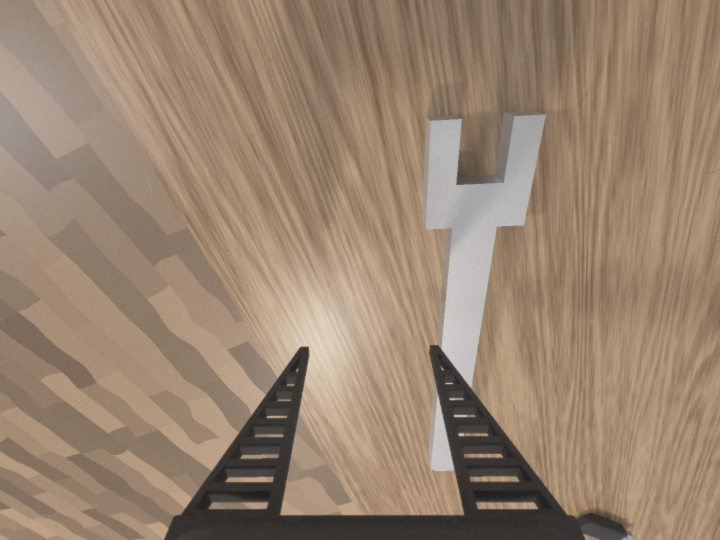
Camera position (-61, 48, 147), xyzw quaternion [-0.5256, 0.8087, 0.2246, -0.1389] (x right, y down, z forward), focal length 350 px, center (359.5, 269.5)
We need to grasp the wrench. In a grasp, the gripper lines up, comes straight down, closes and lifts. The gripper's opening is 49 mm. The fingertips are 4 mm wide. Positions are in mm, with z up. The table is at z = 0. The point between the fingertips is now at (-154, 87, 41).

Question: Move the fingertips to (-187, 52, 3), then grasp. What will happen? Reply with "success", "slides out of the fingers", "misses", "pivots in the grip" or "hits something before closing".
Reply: success
